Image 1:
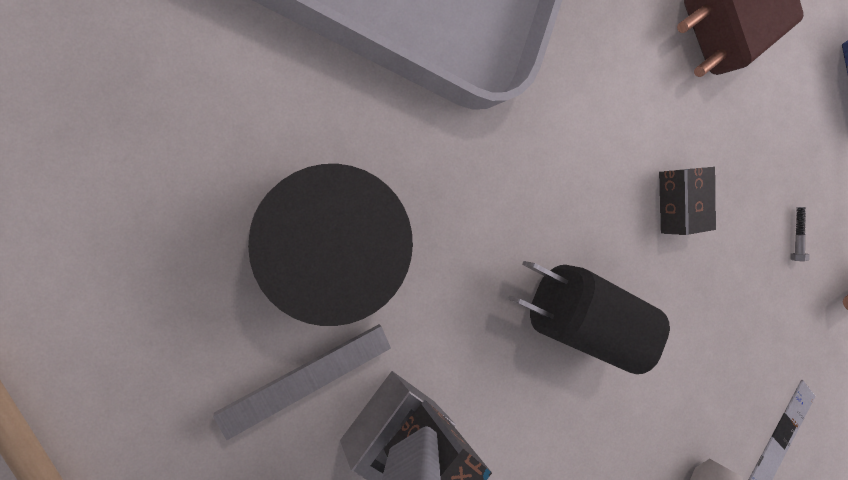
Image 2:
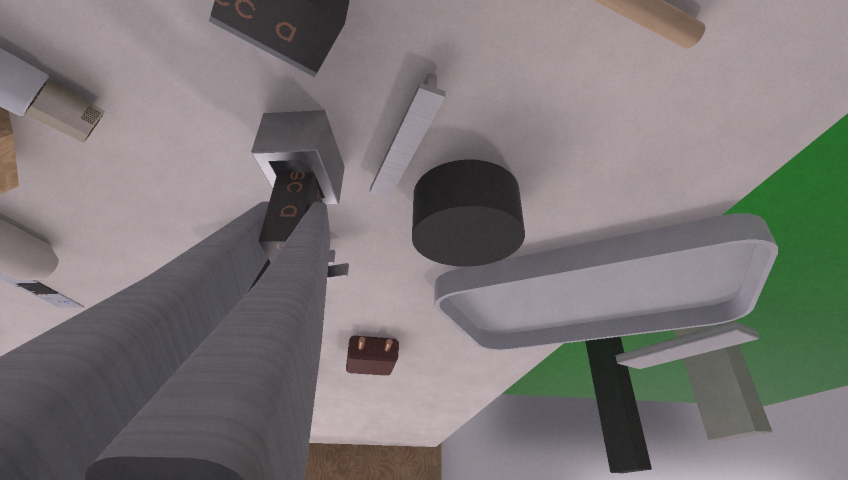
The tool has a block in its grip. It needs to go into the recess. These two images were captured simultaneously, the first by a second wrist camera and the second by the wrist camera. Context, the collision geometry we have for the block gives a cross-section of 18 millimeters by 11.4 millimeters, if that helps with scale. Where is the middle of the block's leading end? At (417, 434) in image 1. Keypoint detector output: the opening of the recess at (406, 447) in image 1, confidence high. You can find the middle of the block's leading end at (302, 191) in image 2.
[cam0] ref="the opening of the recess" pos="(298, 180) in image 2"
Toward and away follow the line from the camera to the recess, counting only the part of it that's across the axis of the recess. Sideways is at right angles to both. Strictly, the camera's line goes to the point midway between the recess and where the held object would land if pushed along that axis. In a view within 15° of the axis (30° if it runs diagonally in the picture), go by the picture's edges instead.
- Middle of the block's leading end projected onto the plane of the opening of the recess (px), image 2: (302, 189)

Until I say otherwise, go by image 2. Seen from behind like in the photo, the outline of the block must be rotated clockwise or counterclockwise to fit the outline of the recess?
counterclockwise

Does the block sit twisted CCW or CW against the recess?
It sits twisted 4° CW.
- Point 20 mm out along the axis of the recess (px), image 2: (286, 232)
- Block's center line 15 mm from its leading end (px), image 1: (436, 463)

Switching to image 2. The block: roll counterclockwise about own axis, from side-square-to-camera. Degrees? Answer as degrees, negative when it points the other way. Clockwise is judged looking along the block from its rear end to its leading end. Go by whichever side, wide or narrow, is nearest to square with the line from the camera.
21
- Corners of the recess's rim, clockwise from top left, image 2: (267, 161), (308, 159), (325, 198), (289, 199)
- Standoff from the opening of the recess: 0.5 mm
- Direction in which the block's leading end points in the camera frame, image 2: [0.01, -0.83, 0.56]
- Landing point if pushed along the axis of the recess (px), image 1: (416, 433)
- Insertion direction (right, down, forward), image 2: [0.02, -0.85, 0.53]

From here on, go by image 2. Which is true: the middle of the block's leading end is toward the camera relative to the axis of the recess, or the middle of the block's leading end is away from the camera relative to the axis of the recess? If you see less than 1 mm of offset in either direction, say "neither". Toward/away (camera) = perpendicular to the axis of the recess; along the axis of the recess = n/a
Away
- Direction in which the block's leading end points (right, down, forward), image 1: [-0.35, -0.09, 0.93]
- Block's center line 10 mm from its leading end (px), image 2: (296, 214)
